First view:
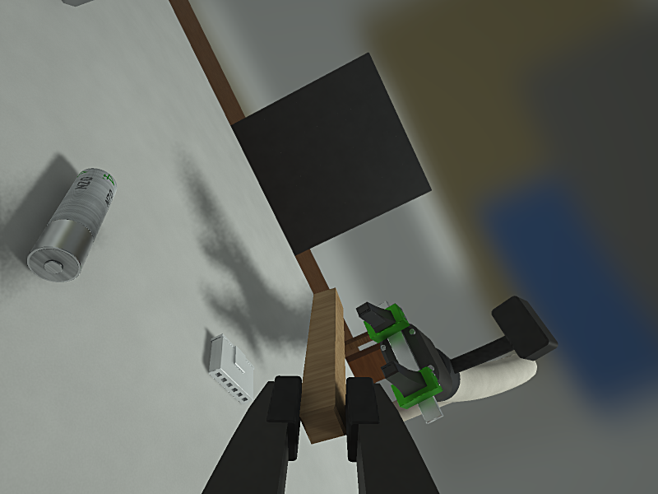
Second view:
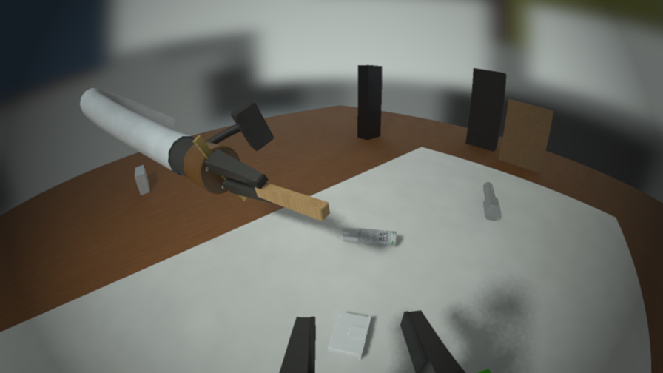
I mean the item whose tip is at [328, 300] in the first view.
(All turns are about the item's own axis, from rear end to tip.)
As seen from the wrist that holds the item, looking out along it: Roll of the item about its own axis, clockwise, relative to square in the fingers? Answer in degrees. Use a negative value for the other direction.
-21
